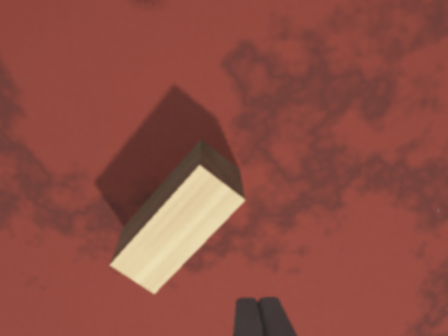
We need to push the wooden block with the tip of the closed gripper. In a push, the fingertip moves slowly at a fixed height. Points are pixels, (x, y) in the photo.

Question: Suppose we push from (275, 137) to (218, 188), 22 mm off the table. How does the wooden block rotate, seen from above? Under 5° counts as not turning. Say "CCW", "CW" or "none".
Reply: none
